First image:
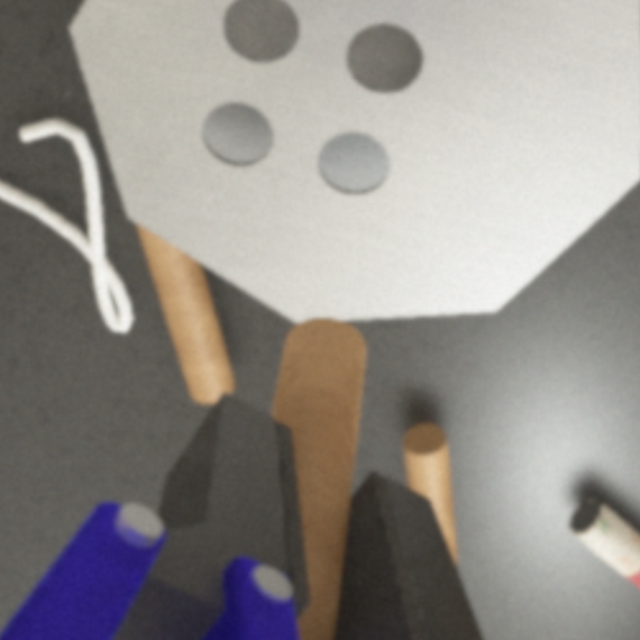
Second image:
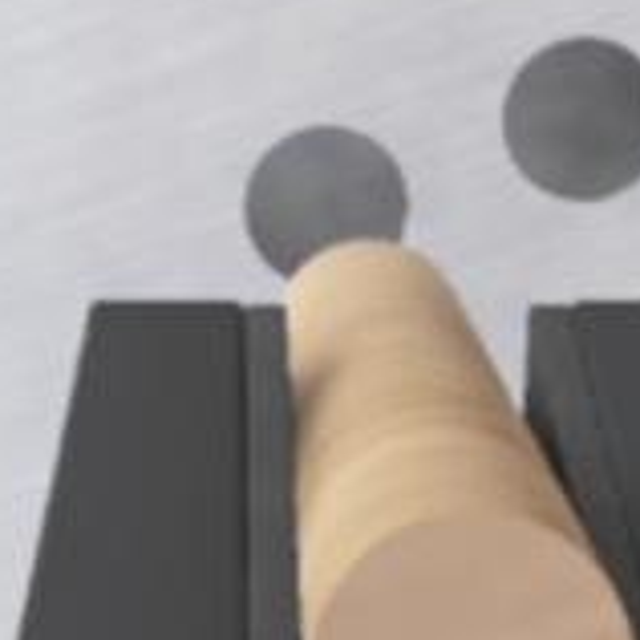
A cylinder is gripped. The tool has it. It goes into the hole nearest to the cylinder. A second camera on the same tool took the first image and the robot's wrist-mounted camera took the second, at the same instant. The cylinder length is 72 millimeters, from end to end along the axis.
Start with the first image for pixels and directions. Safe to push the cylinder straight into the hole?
Yes. It's lined up and straight, so push it straight in.
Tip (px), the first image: [325, 348]
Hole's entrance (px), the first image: [353, 164]
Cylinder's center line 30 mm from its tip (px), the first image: [305, 478]
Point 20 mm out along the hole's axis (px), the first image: [347, 212]
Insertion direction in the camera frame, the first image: [0.17, -0.62, 0.77]
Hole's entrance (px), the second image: [326, 208]
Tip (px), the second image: [370, 336]
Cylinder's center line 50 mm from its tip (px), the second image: [428, 528]
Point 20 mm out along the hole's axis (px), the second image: [336, 240]
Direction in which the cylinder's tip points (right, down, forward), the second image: [0.00, -0.05, 1.00]
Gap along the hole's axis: 0.0638 m
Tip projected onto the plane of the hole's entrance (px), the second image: [332, 206]
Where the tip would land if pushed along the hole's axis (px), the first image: [351, 163]
